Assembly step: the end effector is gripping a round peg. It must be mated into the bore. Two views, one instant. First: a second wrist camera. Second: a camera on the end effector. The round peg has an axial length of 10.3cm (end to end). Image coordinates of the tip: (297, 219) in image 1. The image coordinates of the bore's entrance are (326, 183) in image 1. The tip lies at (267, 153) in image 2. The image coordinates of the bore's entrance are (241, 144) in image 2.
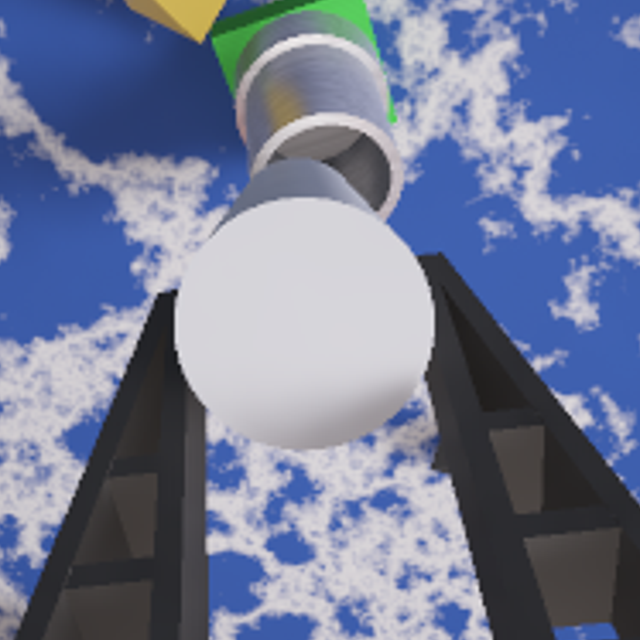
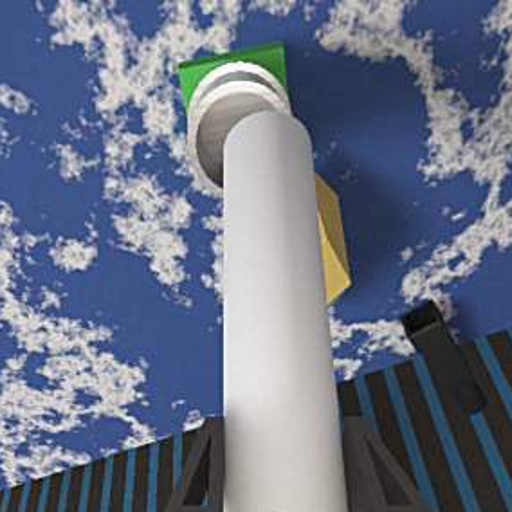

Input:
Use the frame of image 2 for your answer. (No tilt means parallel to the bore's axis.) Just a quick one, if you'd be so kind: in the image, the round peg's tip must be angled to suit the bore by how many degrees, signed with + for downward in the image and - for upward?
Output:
+26.7°

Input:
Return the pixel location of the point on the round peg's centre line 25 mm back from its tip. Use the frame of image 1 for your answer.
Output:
(297, 233)

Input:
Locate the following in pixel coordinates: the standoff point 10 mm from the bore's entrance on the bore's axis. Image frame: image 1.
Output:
(331, 210)

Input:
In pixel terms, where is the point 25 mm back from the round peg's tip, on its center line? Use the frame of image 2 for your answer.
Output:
(270, 223)

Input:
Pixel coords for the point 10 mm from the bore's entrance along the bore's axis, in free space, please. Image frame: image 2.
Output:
(241, 151)

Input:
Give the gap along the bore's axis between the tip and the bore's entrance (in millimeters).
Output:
11.5

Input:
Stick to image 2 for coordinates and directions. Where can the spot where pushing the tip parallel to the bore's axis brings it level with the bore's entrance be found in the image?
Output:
(264, 144)

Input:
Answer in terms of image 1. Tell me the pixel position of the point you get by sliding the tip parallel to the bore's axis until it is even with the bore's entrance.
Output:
(292, 188)
